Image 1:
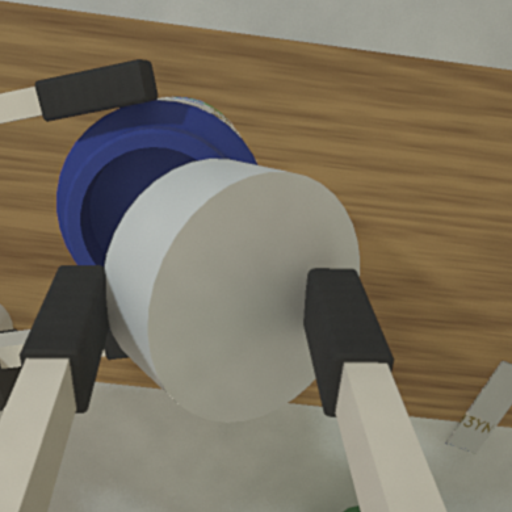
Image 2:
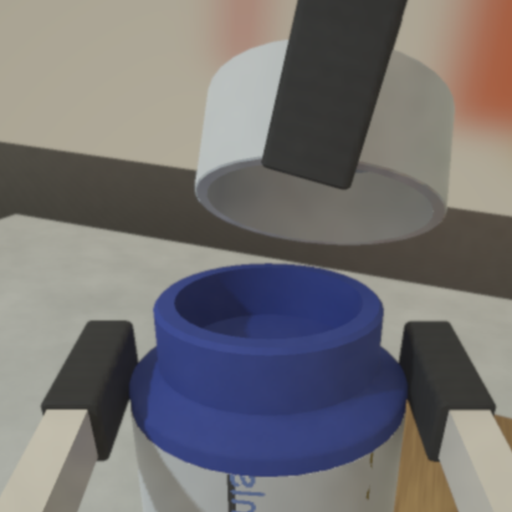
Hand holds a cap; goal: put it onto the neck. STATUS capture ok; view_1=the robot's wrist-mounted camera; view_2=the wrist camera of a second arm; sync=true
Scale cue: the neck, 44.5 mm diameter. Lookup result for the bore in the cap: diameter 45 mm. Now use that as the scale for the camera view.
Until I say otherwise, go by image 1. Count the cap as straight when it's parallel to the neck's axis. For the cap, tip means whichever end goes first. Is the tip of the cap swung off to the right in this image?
No.

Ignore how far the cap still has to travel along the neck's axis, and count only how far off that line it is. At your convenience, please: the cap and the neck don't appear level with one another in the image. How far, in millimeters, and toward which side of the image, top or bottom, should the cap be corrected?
Toward the top, 7.7 mm

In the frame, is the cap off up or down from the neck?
down

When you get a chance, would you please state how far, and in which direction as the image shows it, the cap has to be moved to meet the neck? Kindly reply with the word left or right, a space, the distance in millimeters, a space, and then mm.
left 12.8 mm
